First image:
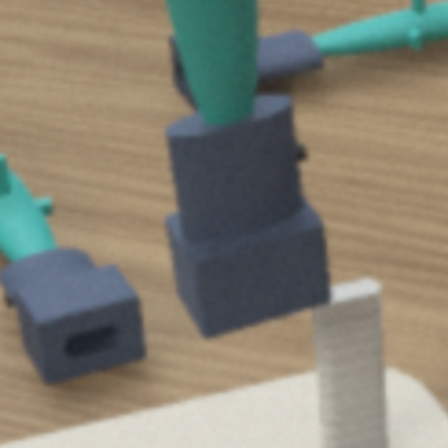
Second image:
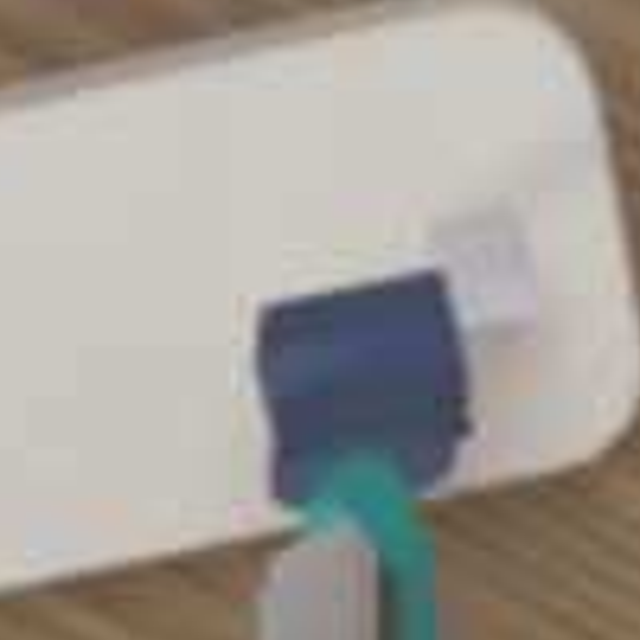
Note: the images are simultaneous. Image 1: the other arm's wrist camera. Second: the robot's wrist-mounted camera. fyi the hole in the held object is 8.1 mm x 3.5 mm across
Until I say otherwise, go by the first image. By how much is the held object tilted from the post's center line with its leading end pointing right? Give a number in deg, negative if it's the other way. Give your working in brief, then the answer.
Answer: Leading end at (254, 298)
30 mm back along its center line: (220, 52)
If it were straight, that would be at (232, 40)
The difference has a component of 12.5 px left
At about 10.04 px/mm, that's 12.5 / 10.04 = 1.2 mm
Its back end leans asin(1.2 / 30) = 2° that way, so its leading end points right
Final answer: 2

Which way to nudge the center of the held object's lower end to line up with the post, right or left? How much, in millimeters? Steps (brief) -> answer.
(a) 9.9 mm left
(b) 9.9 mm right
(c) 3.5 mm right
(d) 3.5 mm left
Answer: Leading end at (254, 298), post at (346, 291)
Gap along the axis ≈ 1.9 mm
Pushed straight on, it lands at (255, 313)
Its miss has a component of 91.9 px left
Scale that way ≈ 9.29 px/mm
Offset = 91.9 / 9.29 = 9.9 mm
Final answer: b

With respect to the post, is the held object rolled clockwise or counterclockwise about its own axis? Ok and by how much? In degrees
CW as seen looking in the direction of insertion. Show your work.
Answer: Across its leading end, its midline runs from (189, 317) to (318, 279)
Matched to the post, that would run from (189, 316) to (318, 280)
So it's rolled about 1° counterclockwise
Final answer: Counterclockwise, 1°

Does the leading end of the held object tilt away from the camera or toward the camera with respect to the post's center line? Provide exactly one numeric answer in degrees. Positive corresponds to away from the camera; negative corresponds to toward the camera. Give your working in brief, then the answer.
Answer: Leading end at (254, 298)
30 mm back along its center line: (220, 52)
If it were straight, that would be at (232, 40)
The difference has a component of 10.0 px toward the camera
At about 3.96 px/mm, that's 10.0 / 3.96 = 2.5 mm
Its back end leans asin(2.5 / 30) = 5° that way, so its leading end points away from the camera
Final answer: 5

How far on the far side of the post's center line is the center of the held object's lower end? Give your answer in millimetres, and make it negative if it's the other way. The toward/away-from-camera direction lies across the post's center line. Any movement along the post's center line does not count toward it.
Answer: -3.4

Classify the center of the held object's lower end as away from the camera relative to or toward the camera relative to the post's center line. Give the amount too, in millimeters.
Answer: Toward, 3.4 mm
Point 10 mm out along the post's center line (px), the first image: (341, 210)
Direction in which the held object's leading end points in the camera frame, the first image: [0.14, 0.84, 0.53]
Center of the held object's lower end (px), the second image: (364, 343)
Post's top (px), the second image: (493, 303)
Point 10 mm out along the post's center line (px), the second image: (505, 344)
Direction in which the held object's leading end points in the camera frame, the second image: [0.00, -0.44, 0.90]
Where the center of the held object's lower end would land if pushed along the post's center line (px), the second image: (363, 335)
